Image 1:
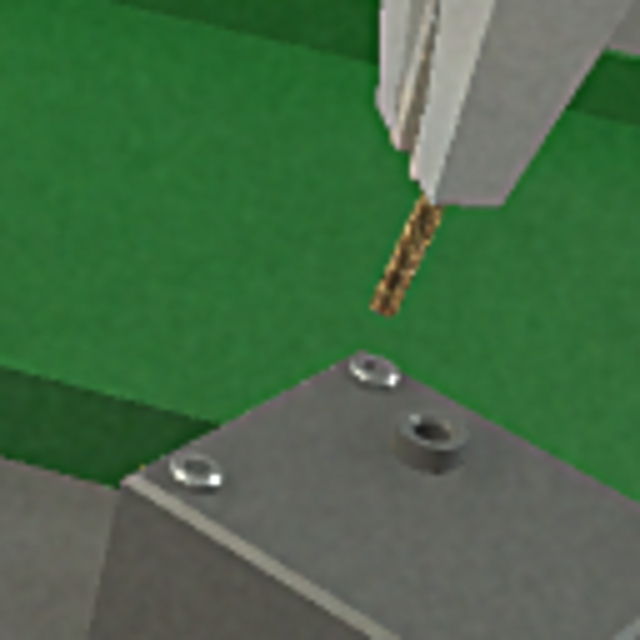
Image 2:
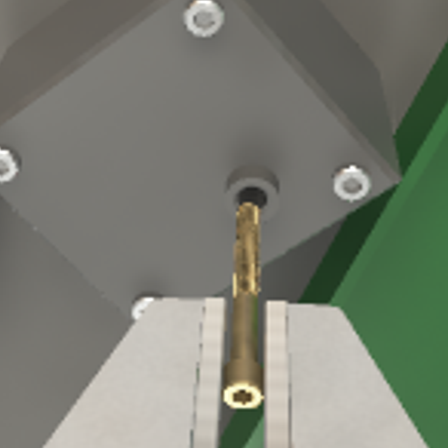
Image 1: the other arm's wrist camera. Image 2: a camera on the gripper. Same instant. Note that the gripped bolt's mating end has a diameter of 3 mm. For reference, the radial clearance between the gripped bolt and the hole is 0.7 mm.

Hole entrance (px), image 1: (432, 428)
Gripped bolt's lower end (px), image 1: (382, 309)
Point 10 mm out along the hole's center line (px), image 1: (454, 353)
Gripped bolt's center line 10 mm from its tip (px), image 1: (419, 232)
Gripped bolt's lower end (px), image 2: (248, 211)
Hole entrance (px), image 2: (252, 201)
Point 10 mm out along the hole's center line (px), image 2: (251, 245)
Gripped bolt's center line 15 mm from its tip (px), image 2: (245, 309)
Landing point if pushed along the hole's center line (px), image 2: (250, 145)
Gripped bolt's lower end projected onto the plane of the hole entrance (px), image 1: (351, 426)
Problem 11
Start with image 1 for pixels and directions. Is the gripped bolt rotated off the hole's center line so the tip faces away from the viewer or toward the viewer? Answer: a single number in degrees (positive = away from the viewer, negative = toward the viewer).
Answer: -4
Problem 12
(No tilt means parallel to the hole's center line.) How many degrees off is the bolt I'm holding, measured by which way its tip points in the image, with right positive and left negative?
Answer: -9°
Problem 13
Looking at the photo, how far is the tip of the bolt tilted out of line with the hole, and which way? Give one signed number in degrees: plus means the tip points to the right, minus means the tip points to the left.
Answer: -9°
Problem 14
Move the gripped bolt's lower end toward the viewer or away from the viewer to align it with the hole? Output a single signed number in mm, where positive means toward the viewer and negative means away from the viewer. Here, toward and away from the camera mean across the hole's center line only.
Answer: -4
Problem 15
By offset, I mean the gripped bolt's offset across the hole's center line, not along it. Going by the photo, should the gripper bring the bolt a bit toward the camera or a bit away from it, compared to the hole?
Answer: A bit away from the camera, 4 mm.
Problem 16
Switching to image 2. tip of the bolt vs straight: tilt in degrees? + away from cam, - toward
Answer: -10°
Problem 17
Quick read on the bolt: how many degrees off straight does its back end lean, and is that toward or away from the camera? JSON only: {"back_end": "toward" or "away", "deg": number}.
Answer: {"back_end": "away", "deg": 10}
